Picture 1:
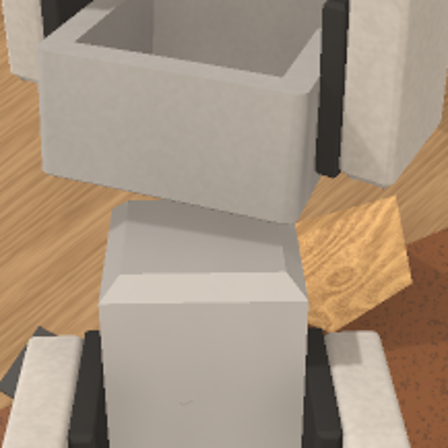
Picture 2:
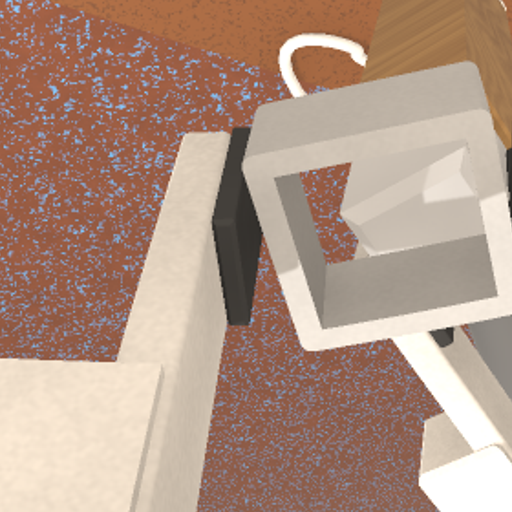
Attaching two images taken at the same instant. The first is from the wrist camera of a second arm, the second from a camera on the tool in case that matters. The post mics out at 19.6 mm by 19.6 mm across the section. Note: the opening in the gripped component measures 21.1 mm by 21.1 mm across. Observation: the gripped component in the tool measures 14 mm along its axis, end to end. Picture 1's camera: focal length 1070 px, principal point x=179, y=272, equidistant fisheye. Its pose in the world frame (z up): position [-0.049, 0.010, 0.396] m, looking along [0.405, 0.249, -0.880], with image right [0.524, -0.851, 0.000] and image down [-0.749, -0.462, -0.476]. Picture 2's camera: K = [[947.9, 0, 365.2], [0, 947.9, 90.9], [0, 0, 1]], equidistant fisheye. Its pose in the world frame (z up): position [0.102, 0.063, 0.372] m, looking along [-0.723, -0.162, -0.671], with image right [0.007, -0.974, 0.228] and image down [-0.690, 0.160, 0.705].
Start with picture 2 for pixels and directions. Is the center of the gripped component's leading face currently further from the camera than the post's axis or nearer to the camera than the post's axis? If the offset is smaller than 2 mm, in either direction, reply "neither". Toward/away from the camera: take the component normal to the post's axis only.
nearer
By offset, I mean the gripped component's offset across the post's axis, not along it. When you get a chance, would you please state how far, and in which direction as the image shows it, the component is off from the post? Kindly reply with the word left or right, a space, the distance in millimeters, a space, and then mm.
left 7 mm
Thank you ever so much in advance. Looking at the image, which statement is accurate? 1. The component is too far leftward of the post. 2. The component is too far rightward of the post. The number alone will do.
1
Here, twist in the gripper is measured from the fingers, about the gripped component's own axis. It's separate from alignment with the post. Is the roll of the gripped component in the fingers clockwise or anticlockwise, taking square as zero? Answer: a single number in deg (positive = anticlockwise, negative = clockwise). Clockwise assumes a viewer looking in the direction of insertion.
+11.0
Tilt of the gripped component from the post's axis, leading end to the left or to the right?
left
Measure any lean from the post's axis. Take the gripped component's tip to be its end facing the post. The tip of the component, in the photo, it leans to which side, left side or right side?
left
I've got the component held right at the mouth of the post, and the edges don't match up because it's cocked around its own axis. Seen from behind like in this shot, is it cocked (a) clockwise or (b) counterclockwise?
a
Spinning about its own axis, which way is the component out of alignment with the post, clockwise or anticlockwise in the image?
It's out clockwise.
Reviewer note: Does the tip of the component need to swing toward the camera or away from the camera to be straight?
The tip needs to swing 2.3° away from the camera.
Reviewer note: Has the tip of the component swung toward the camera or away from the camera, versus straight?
The tip has swung 2.3° toward the camera.
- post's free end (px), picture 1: x=202, y=233
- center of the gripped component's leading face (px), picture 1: x=206, y=140
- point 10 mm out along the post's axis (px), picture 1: x=200, y=141
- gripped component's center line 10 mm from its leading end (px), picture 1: x=210, y=56
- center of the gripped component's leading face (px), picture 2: x=388, y=180
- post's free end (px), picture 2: x=438, y=243
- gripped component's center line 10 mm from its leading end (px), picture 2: x=389, y=221
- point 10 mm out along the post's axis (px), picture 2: x=437, y=283
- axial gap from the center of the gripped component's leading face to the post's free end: 4 mm
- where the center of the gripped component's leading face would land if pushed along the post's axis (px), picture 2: x=390, y=165
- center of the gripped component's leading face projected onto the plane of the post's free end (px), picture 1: x=207, y=177
